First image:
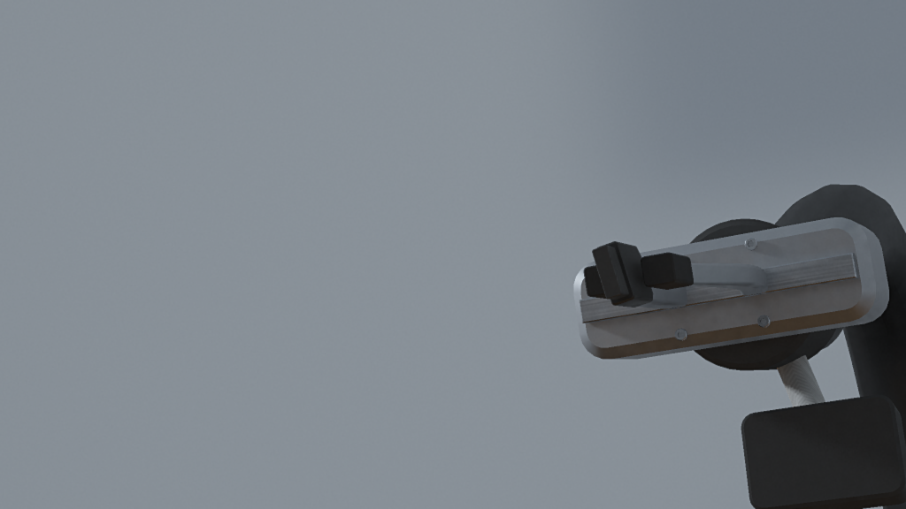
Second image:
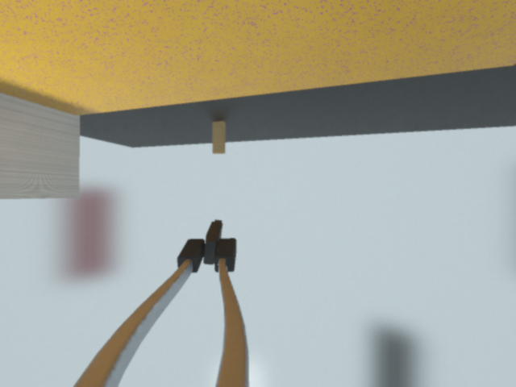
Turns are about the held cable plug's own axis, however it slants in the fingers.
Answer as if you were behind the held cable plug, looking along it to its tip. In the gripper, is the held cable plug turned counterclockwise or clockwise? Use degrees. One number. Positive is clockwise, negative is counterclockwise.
9
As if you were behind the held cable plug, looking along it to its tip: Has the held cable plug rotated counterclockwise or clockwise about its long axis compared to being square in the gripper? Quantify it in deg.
Clockwise, 9°
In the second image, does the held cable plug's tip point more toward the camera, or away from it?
Away
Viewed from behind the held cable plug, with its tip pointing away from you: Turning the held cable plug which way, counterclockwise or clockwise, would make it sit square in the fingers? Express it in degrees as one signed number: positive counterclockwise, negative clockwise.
9
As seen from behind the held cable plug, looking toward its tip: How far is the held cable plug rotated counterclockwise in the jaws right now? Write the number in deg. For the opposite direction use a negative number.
-9
